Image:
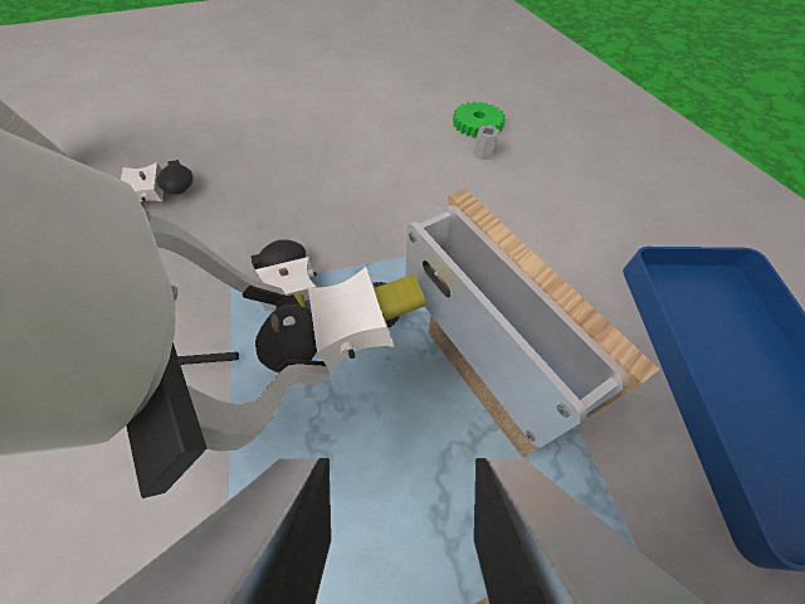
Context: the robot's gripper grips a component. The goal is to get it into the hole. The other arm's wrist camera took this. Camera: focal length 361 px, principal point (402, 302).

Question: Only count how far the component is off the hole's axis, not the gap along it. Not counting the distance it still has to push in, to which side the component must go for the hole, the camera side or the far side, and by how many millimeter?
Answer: To the camera side, 11.8 mm.

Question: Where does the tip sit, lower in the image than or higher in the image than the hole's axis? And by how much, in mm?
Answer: lower, 0.8 mm

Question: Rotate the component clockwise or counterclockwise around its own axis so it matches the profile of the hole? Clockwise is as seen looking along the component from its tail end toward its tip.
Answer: clockwise

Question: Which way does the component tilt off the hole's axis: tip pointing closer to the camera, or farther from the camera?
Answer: closer

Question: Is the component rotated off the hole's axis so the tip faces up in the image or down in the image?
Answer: down

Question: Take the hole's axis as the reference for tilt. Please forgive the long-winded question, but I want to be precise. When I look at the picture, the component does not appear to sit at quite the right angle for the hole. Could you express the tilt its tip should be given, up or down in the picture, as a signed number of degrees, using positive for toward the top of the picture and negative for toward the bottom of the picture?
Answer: +7°

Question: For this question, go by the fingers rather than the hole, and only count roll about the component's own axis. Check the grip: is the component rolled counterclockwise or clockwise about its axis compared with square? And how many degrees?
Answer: counterclockwise, 14 deg

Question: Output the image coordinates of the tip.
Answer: (419, 289)

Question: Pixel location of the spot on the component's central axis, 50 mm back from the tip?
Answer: (317, 327)

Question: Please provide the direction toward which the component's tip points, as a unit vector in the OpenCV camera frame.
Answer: [0.94, -0.35, 0.03]

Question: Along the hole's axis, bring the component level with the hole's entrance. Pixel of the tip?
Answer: (427, 285)

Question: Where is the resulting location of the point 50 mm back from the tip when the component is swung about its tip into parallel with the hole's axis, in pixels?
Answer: (320, 341)

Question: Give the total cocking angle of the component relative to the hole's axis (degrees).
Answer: 17 deg
